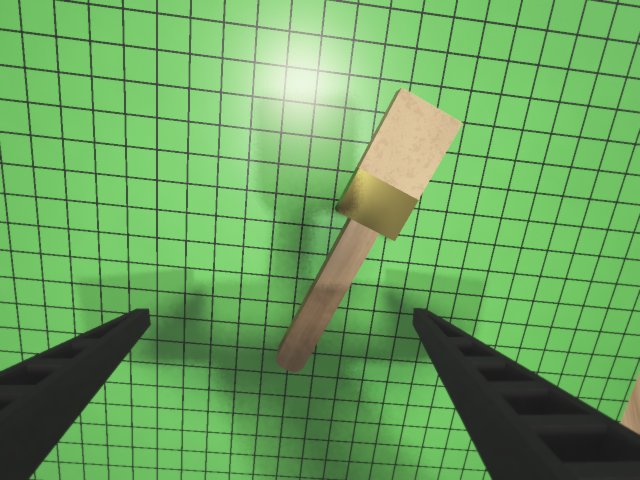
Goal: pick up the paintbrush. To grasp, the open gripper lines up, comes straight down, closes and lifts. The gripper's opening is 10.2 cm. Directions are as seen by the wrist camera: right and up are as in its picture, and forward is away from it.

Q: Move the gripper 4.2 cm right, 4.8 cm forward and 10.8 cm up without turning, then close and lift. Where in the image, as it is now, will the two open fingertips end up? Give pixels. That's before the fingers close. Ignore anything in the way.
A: [274, 89] and [466, 93]

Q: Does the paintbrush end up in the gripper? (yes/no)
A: no
